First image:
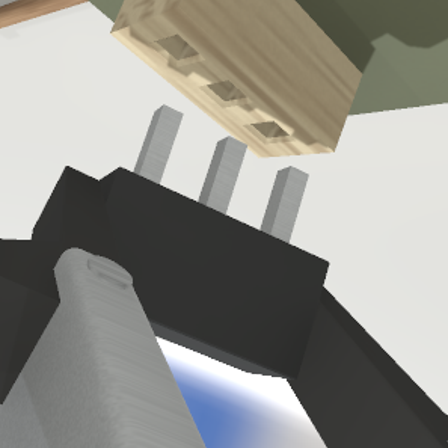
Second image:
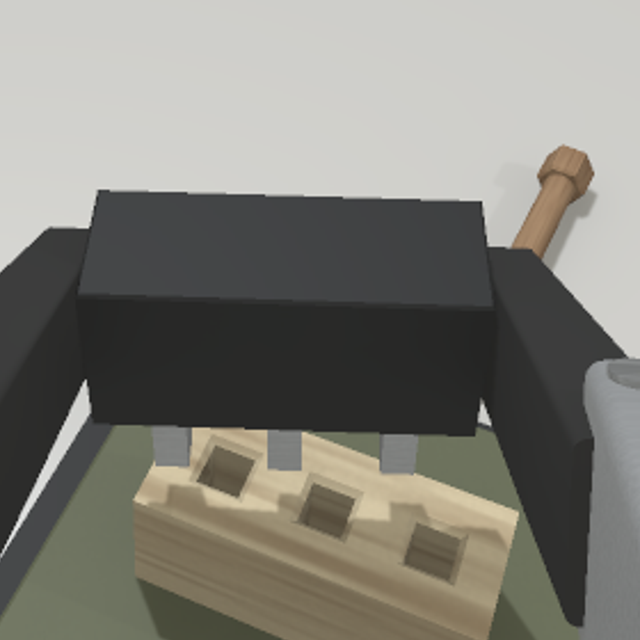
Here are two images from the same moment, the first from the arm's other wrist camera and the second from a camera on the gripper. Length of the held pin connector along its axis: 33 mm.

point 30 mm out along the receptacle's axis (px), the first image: (158, 263)
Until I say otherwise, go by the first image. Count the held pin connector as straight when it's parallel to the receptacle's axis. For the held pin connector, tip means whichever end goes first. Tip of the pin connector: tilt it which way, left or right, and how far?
3° to the right
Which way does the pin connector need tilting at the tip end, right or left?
Right
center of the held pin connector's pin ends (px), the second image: (284, 455)
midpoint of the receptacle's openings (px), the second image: (327, 506)
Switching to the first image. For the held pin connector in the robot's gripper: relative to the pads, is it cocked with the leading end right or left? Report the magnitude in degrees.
left, 1 degree
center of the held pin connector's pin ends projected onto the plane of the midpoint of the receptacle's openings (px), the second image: (282, 486)
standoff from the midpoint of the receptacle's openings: 5.8 mm
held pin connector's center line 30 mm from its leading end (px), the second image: (286, 270)
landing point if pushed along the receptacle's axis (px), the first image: (244, 112)
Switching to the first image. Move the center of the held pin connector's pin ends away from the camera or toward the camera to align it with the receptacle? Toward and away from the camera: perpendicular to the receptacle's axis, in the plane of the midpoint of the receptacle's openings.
toward
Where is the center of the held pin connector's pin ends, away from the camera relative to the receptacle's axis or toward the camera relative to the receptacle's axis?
away
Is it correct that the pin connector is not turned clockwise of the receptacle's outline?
Yes
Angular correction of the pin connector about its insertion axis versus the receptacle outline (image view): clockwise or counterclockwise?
clockwise
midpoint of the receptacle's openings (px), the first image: (225, 94)
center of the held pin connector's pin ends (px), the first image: (232, 143)
